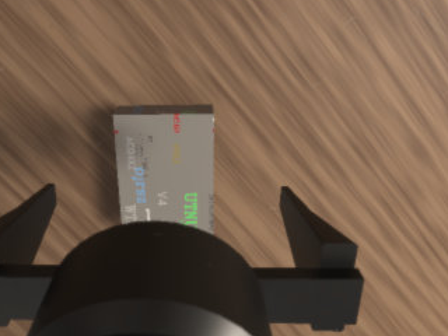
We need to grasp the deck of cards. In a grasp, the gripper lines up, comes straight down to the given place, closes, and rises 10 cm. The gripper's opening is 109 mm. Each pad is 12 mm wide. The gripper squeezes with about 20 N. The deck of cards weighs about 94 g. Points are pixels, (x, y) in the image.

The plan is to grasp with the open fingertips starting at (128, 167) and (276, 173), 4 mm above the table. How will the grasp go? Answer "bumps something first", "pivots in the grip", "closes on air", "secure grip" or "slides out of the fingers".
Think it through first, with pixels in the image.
Way in: a finger hits the deck of cards at (121, 170).
Answer: bumps something first
